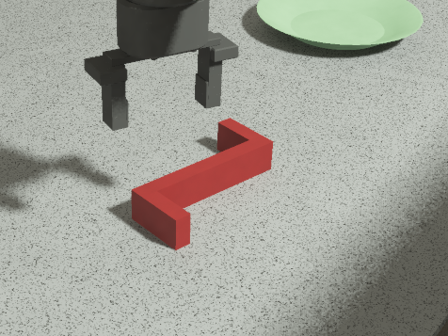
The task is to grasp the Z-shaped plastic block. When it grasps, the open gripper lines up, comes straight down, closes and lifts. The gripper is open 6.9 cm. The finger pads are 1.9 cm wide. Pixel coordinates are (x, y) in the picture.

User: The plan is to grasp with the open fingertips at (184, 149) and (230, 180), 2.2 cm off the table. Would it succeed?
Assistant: Yes.
